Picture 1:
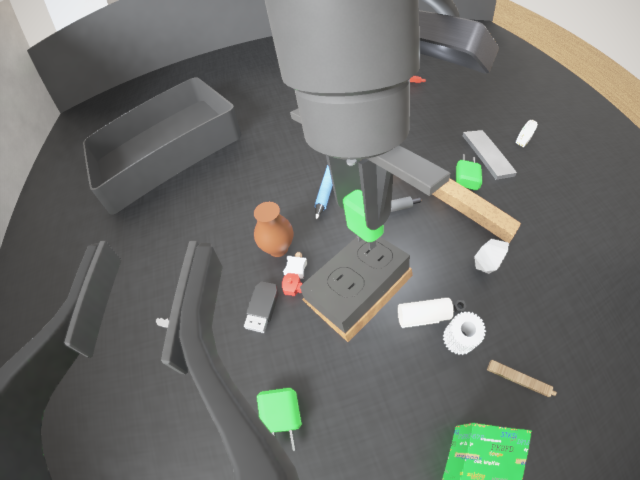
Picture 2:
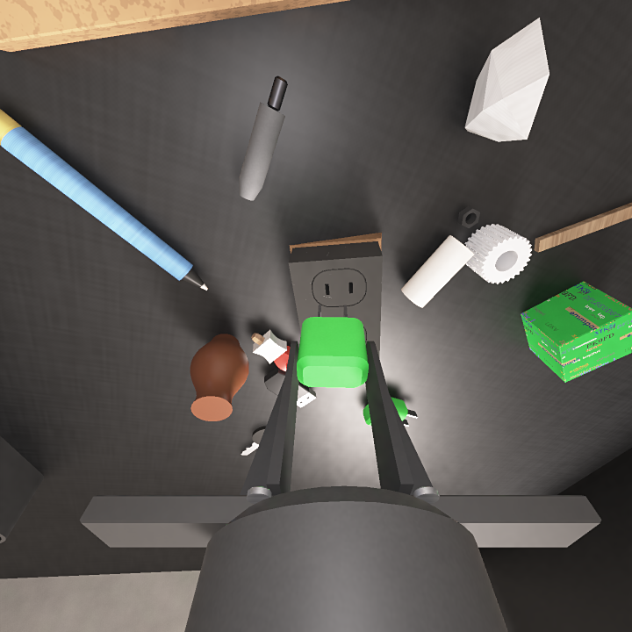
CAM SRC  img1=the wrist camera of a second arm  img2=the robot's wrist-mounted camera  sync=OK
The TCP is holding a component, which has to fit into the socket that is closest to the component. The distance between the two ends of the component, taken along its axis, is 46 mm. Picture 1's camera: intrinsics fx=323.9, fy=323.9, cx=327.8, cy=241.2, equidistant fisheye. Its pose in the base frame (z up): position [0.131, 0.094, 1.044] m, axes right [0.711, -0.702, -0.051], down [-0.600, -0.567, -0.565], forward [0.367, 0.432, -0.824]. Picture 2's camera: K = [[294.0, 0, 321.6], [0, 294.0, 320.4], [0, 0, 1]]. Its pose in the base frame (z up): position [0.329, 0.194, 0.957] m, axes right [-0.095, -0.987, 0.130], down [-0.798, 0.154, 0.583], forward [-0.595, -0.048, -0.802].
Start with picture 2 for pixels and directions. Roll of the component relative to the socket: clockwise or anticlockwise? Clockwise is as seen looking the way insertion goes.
Clockwise

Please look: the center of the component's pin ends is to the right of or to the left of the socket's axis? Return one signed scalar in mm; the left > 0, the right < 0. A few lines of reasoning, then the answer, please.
Leading end at (332, 309), socket at (339, 288)
Gap along the axis ≈ 14.0 mm
Pushed straight in, it lands at (332, 295)
Its miss has a component of 6.7 px to the left
Scale that way ≈ 1.84 px/mm
Offset = 6.7 / 1.84 = 3.6 mm
Answer: 3.6

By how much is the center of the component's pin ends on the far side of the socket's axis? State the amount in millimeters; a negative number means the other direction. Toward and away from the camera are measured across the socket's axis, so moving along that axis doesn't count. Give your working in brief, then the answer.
Picture 2: leading end at (332, 309), socket at (339, 288)
Picture 1: leading end at (367, 243), socket at (374, 254)
Let g be the gap along the axis, d the offset away from picture 2's camera, and s the offset to the right in picture 2
s ≈ -3.6 mm
In picture 2 it looks 10.4 mm out along the axis: 0.51 g + 0.86 d + 0.02 s = 10.4
In picture 1 it looks 8.7 mm out along the axis: 0.62 g - 0.53 d - 0.58 s = 8.7
Solving: g = 14.0 mm, d = 3.9 mm
Answer: 3.9
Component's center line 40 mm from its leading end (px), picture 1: (362, 206)
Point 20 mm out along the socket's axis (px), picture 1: (373, 238)
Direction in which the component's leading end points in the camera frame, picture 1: [0.16, 0.65, 0.74]
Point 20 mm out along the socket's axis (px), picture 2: (339, 309)
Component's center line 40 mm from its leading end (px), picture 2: (332, 366)
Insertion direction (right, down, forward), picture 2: [0.03, -0.60, 0.80]
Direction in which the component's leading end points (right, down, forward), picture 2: [0.03, -0.60, 0.80]
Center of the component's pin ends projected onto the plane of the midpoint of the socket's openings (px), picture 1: (368, 254)
